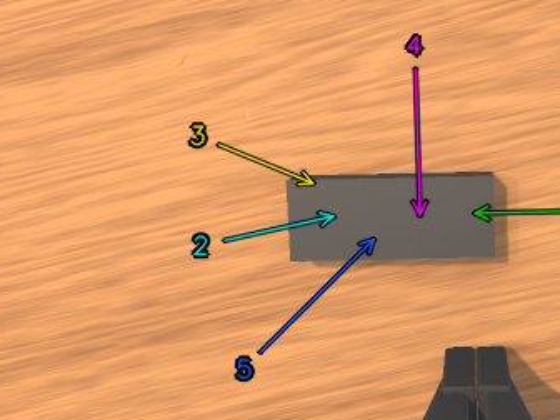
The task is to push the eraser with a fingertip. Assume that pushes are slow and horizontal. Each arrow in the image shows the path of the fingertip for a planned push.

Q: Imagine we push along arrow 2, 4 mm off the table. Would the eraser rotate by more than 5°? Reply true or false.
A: false
